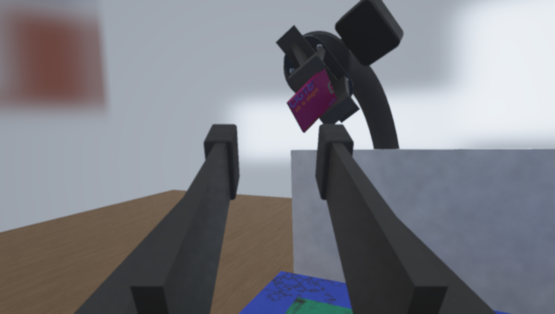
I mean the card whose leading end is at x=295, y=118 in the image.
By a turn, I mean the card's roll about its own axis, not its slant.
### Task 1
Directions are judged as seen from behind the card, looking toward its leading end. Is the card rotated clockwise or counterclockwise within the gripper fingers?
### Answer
Counterclockwise

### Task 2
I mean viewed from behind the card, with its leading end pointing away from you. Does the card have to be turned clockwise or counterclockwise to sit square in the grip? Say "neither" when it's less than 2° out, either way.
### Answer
Clockwise

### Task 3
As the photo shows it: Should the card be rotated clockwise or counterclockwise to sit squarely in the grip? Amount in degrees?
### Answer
Counterclockwise, 26°

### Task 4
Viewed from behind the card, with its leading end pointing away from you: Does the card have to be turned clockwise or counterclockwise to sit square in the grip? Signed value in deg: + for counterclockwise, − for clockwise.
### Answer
-26
